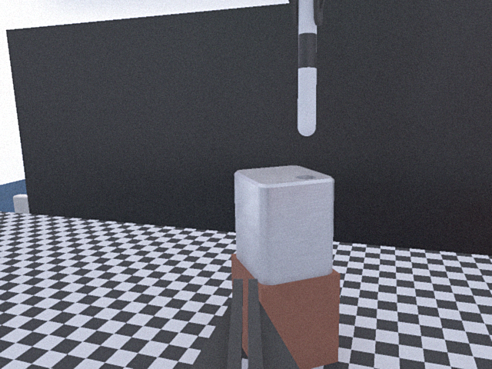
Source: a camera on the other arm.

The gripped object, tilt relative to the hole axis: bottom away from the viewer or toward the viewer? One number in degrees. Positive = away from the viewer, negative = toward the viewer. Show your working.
If it were straight, the gripped object would be seen about 84° from end-on
It's seen about 91° from end-on
Its top leans 91 - 84 = 7° away from the viewer, so its bottom points toward the viewer
Final answer: -7
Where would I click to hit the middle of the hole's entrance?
[305, 177]
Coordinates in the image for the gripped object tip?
[306, 135]
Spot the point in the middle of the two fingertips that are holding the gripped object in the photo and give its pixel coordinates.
[307, 26]
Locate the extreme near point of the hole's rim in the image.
[305, 179]
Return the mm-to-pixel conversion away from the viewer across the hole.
0.3
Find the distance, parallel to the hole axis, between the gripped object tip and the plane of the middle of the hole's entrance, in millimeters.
27.3 mm
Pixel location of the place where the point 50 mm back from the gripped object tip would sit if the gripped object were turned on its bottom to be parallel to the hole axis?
[307, 58]
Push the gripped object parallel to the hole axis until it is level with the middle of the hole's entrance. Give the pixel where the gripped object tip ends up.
[306, 175]
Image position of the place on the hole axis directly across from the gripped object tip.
[306, 136]
